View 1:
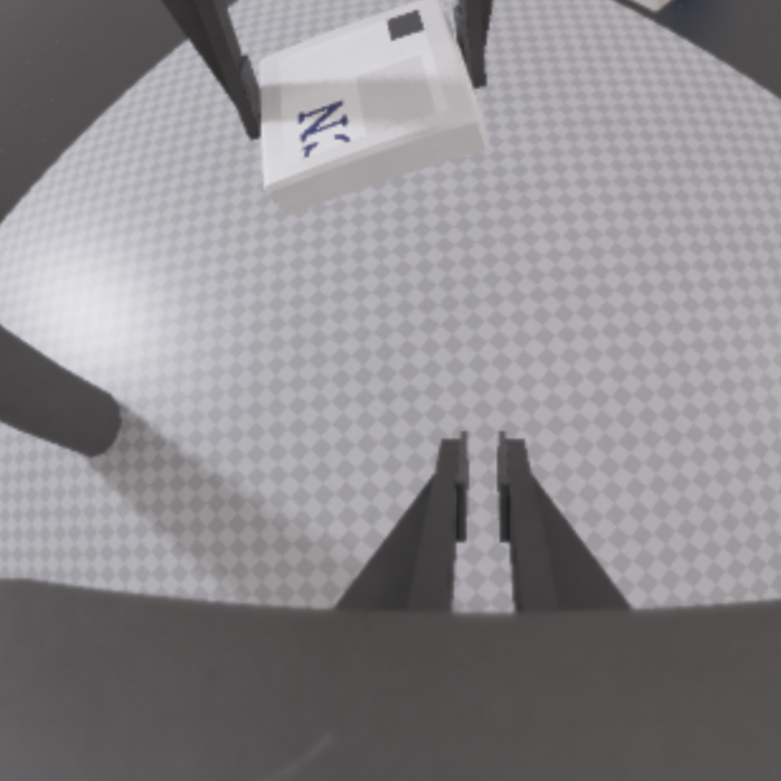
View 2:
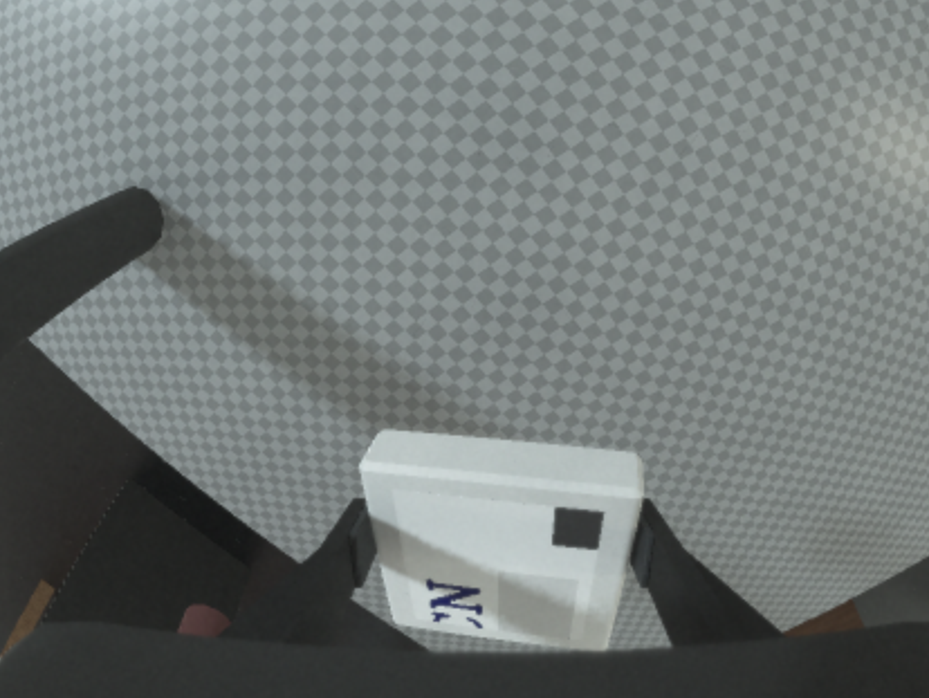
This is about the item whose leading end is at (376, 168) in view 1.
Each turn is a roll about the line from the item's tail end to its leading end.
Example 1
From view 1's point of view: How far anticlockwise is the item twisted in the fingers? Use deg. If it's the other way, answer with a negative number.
9

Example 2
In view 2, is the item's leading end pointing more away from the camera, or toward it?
away
